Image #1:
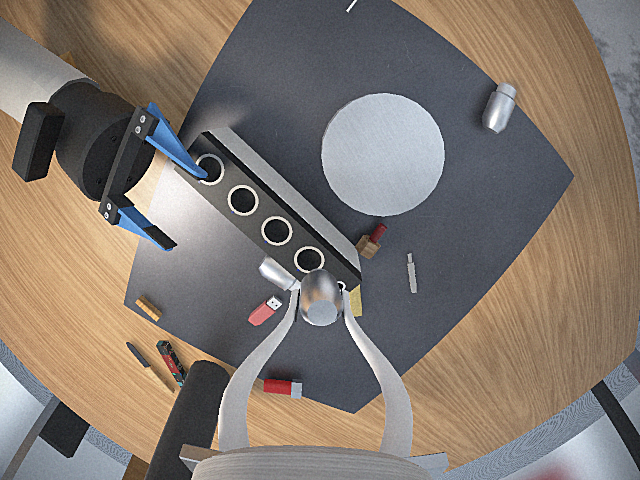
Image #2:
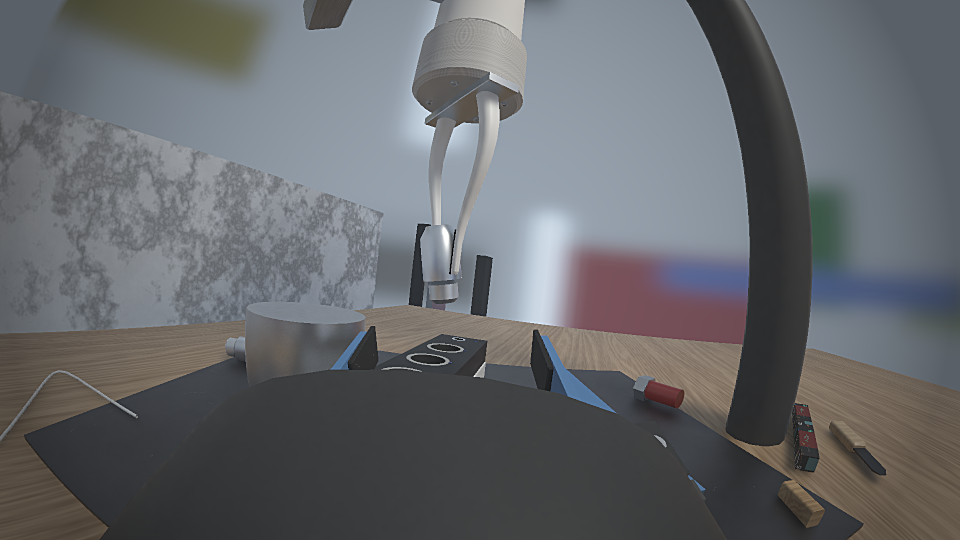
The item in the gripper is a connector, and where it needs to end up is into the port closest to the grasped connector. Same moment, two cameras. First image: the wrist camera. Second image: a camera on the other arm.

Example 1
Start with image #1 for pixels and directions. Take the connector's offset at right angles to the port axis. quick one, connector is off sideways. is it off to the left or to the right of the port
to the right
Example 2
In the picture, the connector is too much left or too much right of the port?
Too much right
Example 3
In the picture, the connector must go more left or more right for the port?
More left
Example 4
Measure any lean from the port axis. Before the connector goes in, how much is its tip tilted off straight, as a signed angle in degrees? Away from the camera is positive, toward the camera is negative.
+10°
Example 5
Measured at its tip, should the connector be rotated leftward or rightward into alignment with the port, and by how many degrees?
Rightward, 3°
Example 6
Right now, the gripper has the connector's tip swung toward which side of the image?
Left
